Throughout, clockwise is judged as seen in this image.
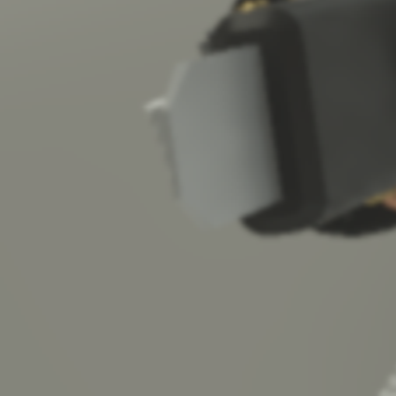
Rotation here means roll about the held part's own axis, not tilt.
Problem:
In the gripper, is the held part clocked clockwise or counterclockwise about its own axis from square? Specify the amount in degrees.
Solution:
Clockwise, 12°
